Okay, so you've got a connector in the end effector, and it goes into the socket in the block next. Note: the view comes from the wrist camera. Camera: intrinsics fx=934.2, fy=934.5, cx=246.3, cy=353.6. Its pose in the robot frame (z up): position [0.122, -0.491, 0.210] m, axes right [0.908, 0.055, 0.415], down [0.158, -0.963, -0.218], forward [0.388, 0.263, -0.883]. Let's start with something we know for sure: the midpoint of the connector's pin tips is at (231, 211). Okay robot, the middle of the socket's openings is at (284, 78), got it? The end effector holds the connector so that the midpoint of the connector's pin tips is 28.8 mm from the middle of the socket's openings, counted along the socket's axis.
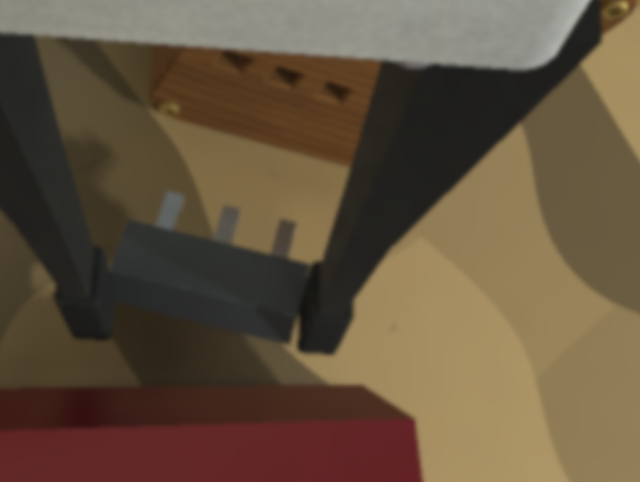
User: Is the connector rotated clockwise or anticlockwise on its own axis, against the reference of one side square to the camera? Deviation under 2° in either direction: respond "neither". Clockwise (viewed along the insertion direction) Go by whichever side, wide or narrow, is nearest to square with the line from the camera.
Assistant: Anticlockwise
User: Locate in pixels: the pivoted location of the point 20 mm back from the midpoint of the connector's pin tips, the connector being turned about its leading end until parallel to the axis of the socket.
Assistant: (225, 302)
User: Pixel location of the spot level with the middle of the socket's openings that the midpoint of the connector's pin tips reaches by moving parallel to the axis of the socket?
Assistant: (239, 88)
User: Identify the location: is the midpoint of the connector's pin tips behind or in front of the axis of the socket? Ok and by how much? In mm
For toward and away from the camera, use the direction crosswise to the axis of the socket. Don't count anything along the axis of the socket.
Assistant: Behind, 5.0 mm
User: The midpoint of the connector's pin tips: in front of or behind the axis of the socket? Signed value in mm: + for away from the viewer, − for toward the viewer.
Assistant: 5.0
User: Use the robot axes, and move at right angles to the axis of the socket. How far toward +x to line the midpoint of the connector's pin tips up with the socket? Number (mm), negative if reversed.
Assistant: 6.6
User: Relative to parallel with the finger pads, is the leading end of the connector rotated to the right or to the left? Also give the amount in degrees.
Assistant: Right, 11°
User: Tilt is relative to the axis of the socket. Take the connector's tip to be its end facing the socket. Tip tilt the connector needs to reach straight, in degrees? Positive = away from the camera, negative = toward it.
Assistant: -10°
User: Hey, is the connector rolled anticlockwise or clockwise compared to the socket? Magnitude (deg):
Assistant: Anticlockwise, 22°
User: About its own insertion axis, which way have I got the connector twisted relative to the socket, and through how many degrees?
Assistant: Counterclockwise, through 22 degrees.
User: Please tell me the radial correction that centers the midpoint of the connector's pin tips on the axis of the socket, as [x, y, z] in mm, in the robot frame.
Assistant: [6.6, 0.0, 8.4]
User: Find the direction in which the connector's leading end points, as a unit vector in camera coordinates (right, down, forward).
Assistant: [0.24, -0.87, 0.43]
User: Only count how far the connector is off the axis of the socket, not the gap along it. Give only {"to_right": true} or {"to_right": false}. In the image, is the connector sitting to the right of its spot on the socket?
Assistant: {"to_right": false}
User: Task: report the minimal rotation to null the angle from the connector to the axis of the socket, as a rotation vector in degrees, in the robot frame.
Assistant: [5, 0, 14]
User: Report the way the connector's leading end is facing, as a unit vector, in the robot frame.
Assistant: [0.24, 0.97, -0.09]
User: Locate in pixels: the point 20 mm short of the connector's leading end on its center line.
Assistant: (207, 292)
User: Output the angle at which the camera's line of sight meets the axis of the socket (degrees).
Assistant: 58°
